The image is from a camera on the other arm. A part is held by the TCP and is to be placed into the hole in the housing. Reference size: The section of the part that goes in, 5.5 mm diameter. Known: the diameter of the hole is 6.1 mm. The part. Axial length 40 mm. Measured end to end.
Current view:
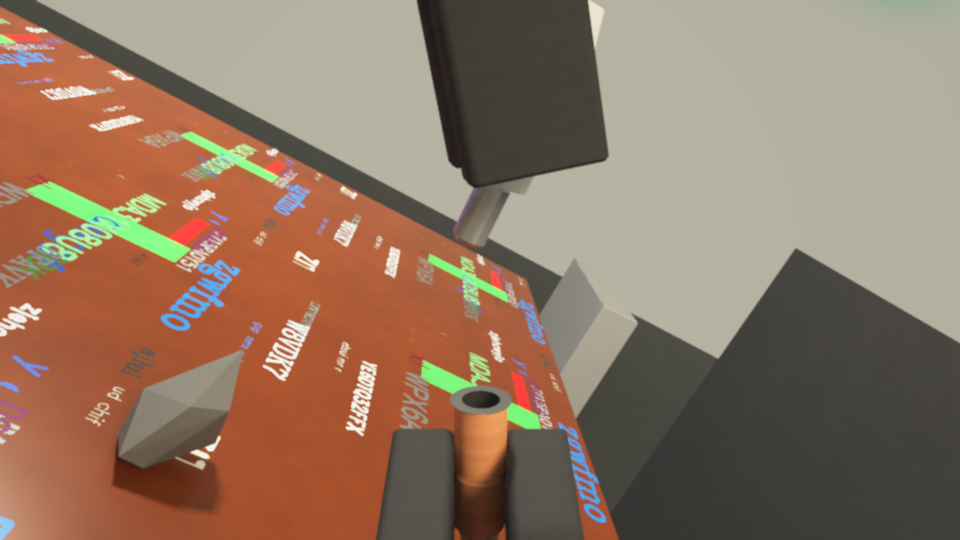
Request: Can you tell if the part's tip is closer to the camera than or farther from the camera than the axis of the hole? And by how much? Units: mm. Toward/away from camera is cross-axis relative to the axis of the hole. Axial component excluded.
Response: farther, 6.4 mm

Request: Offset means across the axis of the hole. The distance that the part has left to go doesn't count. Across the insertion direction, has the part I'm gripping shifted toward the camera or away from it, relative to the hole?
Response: It has shifted away from the camera.

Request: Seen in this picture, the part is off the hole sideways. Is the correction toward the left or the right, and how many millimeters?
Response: Toward the right, 2.5 mm

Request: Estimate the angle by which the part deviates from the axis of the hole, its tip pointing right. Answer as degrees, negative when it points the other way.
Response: -24.8
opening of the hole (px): (481, 399)
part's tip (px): (466, 242)
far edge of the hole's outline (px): (480, 390)
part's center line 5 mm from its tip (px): (480, 214)
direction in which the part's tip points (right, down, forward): [-0.43, 0.86, 0.28]
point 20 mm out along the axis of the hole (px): (482, 280)
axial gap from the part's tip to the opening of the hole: 24.3 mm
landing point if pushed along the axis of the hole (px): (465, 381)
